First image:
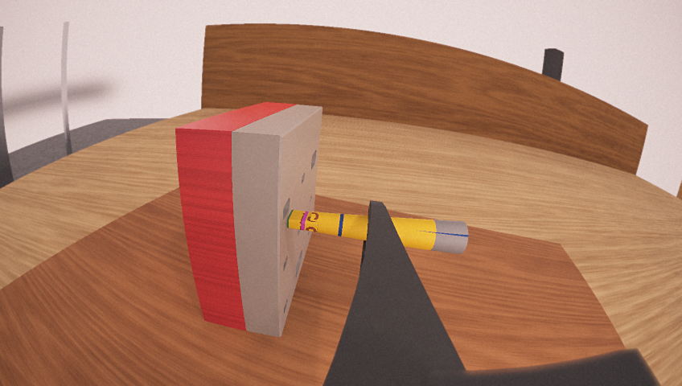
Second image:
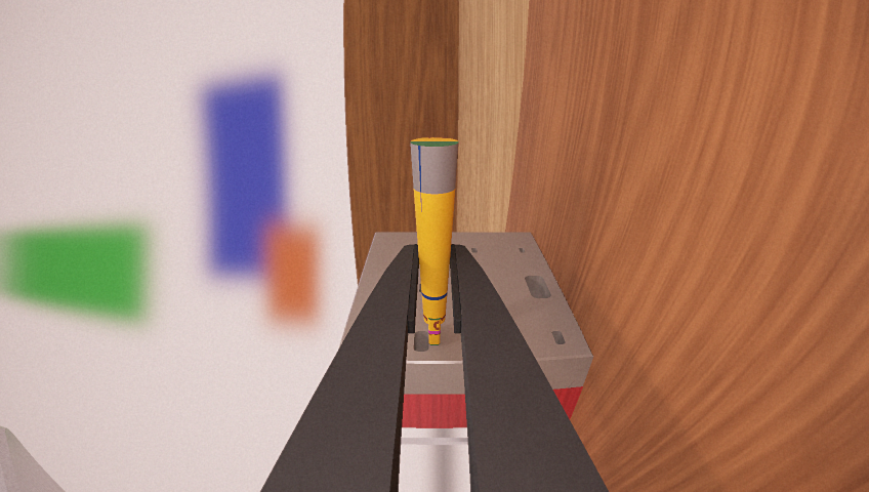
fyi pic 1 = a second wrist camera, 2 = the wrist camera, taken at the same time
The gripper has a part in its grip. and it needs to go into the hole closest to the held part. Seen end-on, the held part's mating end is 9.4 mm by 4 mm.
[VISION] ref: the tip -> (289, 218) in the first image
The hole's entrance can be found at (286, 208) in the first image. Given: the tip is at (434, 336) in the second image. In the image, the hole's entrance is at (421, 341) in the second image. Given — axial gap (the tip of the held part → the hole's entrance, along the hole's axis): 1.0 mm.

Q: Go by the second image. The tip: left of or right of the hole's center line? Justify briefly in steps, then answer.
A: Tip at (434, 336), hole at (421, 341)
Gap along the axis ≈ 1.0 mm
Pushed straight in, it lands at (434, 339)
Its miss has a component of 13.0 px right
Scale that way ≈ 2.83 px/mm
Offset = 13.0 / 2.83 = 4.6 mm
Answer: right
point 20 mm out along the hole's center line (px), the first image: (340, 215)
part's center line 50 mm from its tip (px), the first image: (419, 233)
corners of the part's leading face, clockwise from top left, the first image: (292, 209), (291, 217), (286, 228), (287, 219)
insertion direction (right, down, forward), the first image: [-0.99, -0.12, 0.02]
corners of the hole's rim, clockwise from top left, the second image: (414, 331), (429, 331), (428, 351), (413, 351)
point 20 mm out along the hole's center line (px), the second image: (420, 294)
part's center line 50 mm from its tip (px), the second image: (434, 202)
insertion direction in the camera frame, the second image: [0.00, 0.89, 0.46]
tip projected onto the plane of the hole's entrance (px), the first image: (286, 218)

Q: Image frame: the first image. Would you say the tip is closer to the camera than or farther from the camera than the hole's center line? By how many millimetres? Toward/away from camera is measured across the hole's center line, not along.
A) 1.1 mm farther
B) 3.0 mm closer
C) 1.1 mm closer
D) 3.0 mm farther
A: D

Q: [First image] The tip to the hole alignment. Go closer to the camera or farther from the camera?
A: closer
